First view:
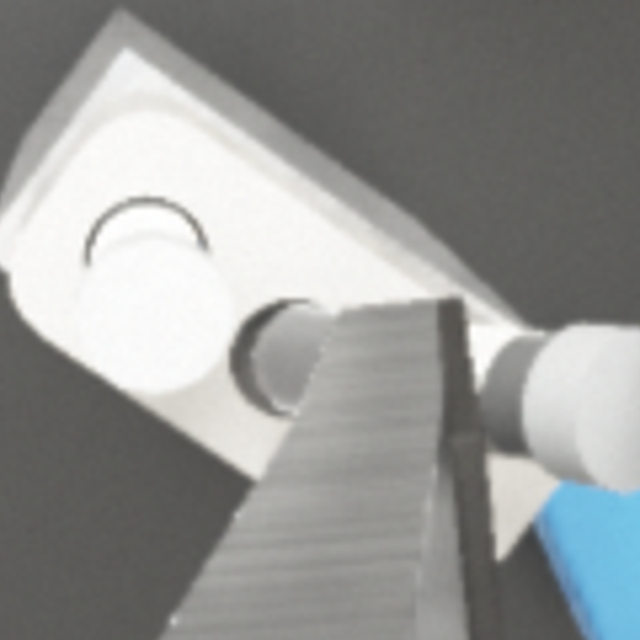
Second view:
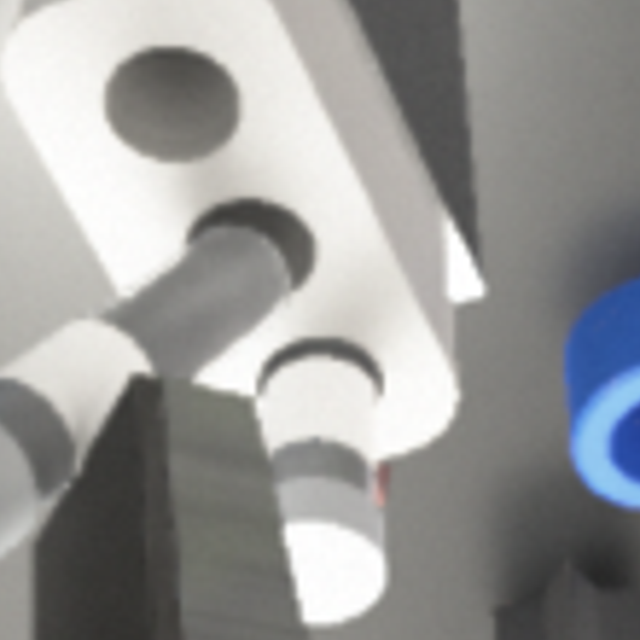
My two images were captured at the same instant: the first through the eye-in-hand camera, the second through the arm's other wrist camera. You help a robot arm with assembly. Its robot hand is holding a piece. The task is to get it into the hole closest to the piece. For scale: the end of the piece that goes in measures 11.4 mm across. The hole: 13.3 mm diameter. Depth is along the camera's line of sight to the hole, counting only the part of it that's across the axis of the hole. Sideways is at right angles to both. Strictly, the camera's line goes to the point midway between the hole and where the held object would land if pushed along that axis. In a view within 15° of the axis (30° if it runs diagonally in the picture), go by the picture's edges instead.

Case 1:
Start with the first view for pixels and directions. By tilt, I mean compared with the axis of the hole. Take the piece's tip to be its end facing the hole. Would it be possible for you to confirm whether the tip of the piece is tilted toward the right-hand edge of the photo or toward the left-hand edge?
It is tilted toward the left-hand edge.
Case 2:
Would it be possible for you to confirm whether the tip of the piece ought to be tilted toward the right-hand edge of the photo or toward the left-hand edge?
It ought to be tilted toward the right-hand edge.
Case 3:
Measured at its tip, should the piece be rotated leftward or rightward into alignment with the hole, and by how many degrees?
Rightward, 29°
